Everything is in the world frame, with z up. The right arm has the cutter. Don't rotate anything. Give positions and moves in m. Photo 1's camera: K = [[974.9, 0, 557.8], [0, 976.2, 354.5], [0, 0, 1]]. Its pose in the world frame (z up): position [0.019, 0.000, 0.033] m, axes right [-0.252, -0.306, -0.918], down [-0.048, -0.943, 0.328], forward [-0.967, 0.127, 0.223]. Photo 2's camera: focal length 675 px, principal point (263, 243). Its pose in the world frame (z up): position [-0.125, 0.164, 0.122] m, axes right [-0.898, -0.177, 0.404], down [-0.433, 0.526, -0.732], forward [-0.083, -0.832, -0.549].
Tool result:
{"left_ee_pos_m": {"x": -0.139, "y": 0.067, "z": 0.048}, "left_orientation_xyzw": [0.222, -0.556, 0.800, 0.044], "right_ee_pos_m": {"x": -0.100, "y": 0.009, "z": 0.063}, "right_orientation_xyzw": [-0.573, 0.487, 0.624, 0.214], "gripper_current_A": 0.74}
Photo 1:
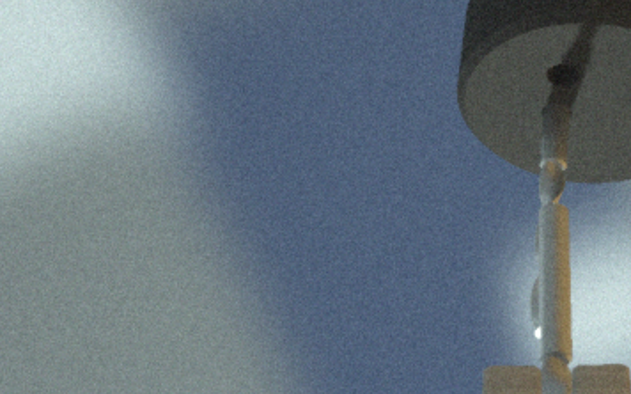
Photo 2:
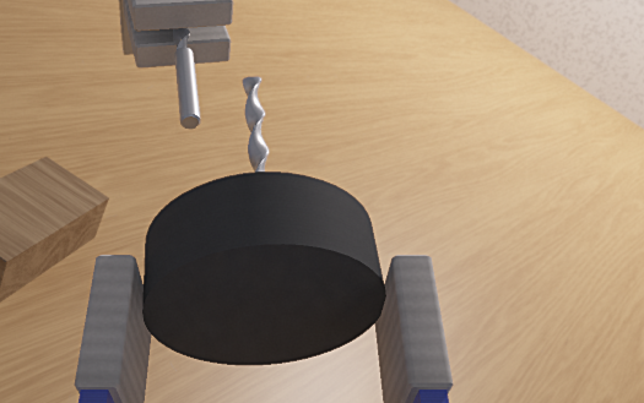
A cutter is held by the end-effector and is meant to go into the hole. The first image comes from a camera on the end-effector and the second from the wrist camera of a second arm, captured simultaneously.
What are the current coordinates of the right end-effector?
{"x": -0.100, "y": 0.009, "z": 0.063}
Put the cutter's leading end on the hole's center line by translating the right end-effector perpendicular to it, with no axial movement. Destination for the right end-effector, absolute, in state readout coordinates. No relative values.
{"x": -0.104, "y": 0.008, "z": 0.065}
